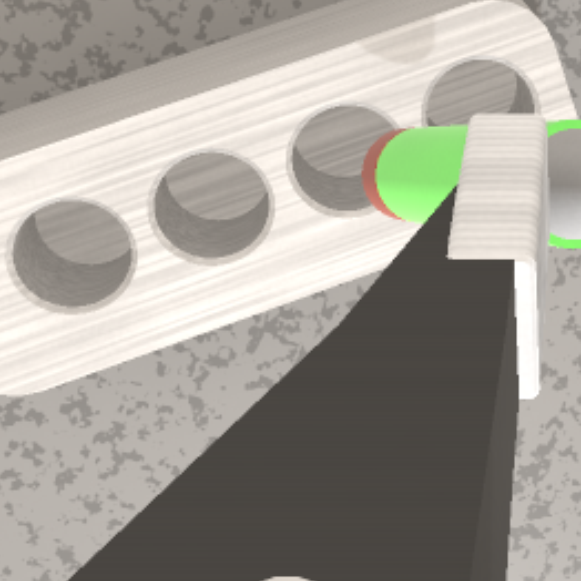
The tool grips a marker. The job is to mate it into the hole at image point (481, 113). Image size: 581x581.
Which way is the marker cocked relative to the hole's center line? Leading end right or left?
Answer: Left

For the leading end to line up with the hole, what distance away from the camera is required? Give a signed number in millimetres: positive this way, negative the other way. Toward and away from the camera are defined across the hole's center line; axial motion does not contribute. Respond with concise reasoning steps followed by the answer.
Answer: Leading end at (405, 173), hole at (481, 113)
Gap along the axis ≈ 12.3 mm
Pushed straight in, it lands at (400, 153)
Its miss has a component of 8.4 px away from the camera
Scale that way ≈ 5.6 px/mm
Offset = 8.4 / 5.6 = 1.5 mm
Answer: -1.5

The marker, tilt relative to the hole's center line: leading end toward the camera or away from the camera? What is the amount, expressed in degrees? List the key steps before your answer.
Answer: Leading end at (405, 173)
50 mm back along its center line: (509, 180)
If it were straight, that would be at (434, 283)
The difference has a component of 62.3 px toward the camera
At about 7.25 px/mm, that's 62.3 / 7.25 = 8.6 mm
Its rear end leans asin(8.6 / 50) = 10° that way, so its leading end points away from the camera
Answer: 10° away

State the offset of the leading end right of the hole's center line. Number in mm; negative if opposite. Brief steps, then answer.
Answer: Leading end at (405, 173), hole at (481, 113)
Gap along the axis ≈ 12.3 mm
Pushed straight in, it lands at (400, 153)
Its miss has a component of 89.9 px left
Scale that way ≈ 5.86 px/mm
Offset = 89.9 / 5.86 = 15.3 mm
Answer: -15.3
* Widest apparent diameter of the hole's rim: 109 px
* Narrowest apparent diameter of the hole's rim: 104 px
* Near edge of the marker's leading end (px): (389, 137)
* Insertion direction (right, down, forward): [-0.21, -0.24, 0.95]
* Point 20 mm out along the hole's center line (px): (497, 144)
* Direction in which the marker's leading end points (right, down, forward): [-0.40, 0.03, 0.91]
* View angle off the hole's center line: 16°
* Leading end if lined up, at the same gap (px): (490, 132)
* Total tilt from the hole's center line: 19°
